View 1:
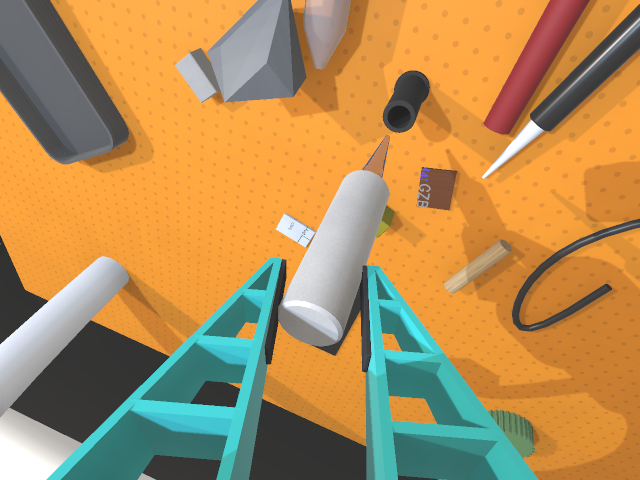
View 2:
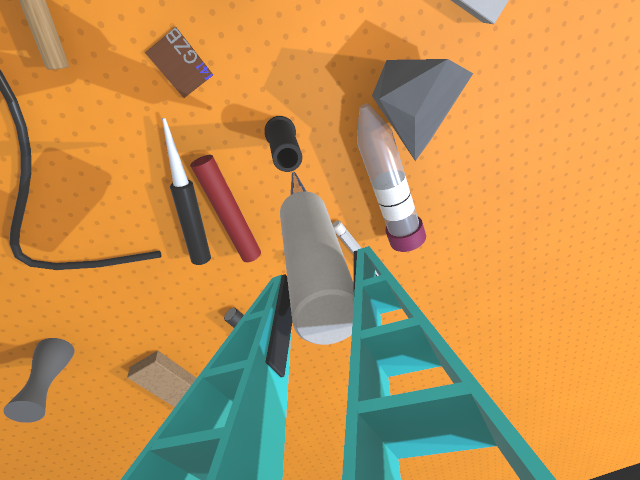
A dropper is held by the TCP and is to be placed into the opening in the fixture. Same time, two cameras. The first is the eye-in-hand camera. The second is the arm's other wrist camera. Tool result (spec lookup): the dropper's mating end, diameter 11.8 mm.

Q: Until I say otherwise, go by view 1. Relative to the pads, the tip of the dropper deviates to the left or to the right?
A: right
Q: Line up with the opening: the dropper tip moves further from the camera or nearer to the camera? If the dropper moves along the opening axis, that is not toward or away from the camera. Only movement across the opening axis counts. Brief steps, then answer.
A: View 1: tip at (387, 137), opening at (398, 117)
View 2: tip at (293, 174), opening at (287, 158)
Let g be the gap along the axis, d the offset away from view 1's camera, and s the offset to the right in view 1
s ≈ -1.0 mm
In view 1 it looks 10.5 mm out along the axis: 0.37 g + 0.93 d + 0.01 s = 10.5
In view 2 it looks 8.9 mm out along the axis: 0.37 g - 0.93 d + 0.02 s = 8.9
Solving: g = 26.3 mm, d = 0.9 mm
So: nearer
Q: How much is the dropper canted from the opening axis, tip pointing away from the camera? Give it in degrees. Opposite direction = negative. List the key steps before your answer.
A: Tip at (387, 137)
50 mm back along its center line: (363, 194)
If it were straight, that would be at (364, 187)
The difference has a component of 6.8 px further from the camera
At about 2.12 px/mm, that's 6.8 / 2.12 = 3.2 mm
Its rear end leans asin(3.2 / 50) = 4° that way, so its tip points nearer to the camera
So: -4
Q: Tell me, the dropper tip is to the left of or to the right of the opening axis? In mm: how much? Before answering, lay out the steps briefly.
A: Tip at (387, 137), opening at (398, 117)
Gap along the axis ≈ 26.0 mm
Pushed straight in, it lands at (396, 117)
Its miss has a component of 1.8 px to the left
Scale that way ≈ 1.85 px/mm
Offset = 1.8 / 1.85 = 1.0 mm
So: 1.0 mm left
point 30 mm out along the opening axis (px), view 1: (388, 139)
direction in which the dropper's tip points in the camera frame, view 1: [0.32, -0.65, 0.69]
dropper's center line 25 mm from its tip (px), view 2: (298, 192)
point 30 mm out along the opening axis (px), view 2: (293, 179)
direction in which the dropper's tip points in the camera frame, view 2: [-0.14, -0.50, 0.86]
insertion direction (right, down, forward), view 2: [-0.17, -0.54, 0.82]
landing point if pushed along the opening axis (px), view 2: (288, 156)
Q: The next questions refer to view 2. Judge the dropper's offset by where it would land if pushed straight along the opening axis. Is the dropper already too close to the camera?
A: Yes
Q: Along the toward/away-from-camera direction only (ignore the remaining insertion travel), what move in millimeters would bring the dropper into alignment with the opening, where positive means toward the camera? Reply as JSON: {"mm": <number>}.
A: {"mm": -0.9}
